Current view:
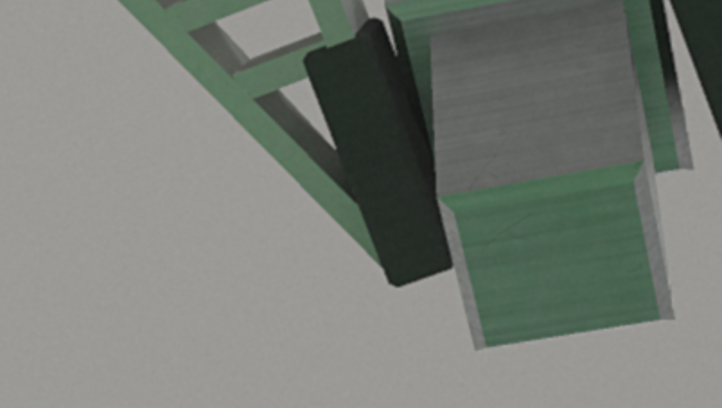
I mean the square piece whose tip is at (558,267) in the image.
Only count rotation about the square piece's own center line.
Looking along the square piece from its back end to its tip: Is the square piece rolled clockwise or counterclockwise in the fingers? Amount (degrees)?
10° counterclockwise

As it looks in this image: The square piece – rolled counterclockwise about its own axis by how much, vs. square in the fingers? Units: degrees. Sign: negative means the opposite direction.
-10
